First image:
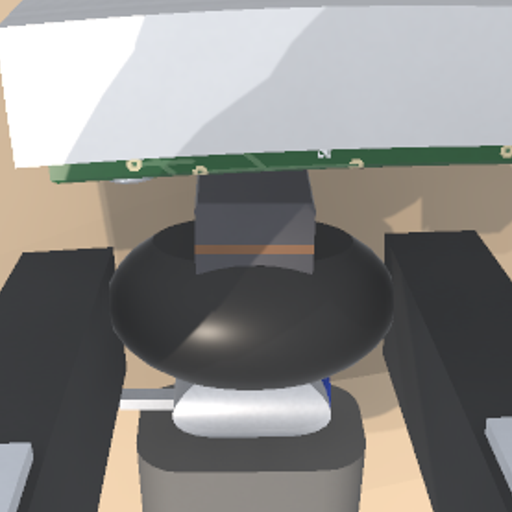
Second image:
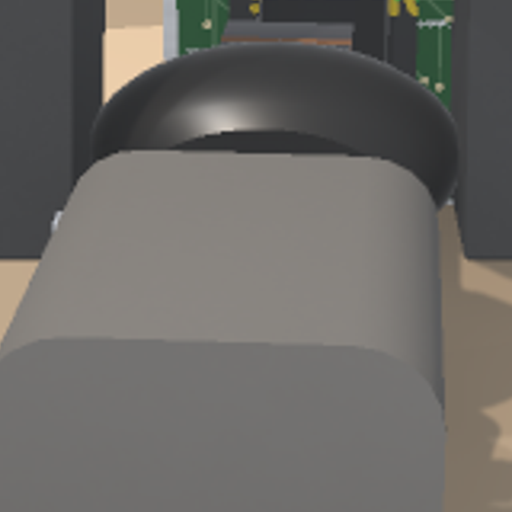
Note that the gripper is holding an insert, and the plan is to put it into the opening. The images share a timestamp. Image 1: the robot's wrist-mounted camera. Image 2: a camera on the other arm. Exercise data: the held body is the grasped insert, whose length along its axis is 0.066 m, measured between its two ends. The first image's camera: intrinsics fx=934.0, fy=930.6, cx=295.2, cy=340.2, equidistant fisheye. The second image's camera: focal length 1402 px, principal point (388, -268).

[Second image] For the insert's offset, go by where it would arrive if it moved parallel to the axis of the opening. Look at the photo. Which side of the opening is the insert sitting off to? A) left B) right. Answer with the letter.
A
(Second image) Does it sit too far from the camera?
No.
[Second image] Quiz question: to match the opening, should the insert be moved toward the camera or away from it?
Away from it
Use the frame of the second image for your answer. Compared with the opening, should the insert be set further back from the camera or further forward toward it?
Further back
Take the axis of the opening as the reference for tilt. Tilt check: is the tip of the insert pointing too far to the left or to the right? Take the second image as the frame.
right
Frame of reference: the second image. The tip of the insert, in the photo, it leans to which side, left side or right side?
right
